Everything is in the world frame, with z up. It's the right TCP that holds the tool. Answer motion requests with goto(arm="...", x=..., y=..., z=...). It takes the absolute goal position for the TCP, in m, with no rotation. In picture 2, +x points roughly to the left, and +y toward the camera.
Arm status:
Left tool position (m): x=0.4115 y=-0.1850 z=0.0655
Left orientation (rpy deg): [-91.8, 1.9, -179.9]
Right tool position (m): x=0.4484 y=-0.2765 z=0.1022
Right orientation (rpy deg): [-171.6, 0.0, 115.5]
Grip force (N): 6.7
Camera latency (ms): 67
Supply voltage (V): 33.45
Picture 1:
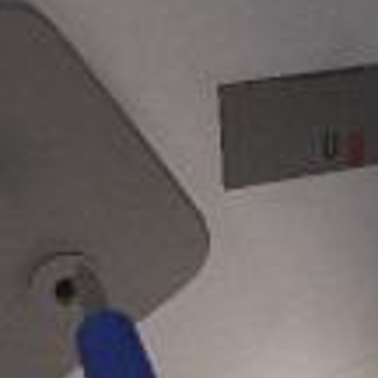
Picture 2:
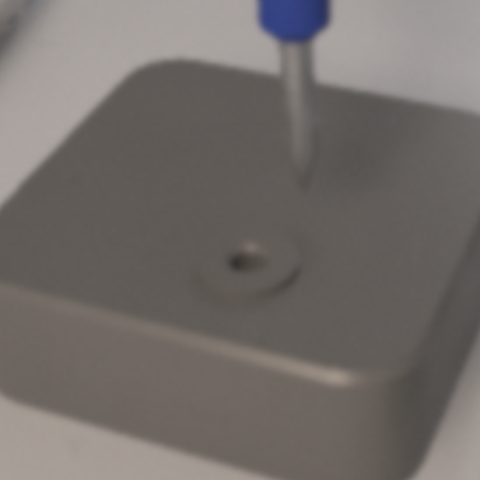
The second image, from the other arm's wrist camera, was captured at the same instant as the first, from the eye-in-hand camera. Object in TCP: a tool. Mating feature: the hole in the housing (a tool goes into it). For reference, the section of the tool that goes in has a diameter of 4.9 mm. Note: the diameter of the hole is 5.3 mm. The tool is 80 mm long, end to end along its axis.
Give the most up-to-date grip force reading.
6.7 N
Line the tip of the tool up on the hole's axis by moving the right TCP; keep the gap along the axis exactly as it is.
goto(arm="right", x=0.4575, y=-0.2718, z=0.1022)
